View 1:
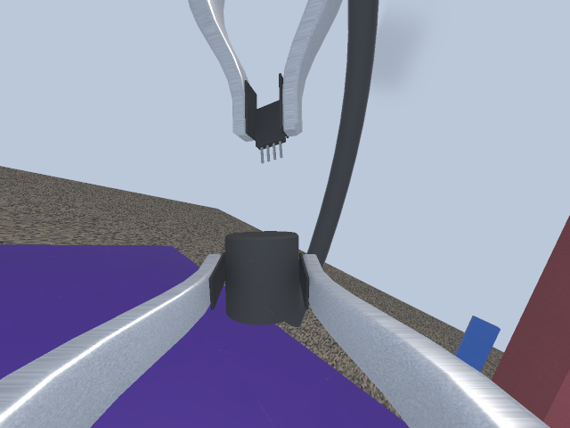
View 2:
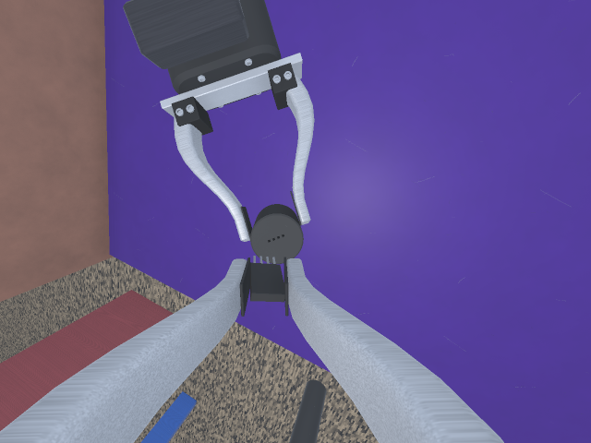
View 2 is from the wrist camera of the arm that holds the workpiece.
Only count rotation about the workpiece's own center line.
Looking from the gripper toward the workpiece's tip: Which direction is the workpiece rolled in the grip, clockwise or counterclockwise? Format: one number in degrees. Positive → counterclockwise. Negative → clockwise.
-10
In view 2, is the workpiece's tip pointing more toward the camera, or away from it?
away
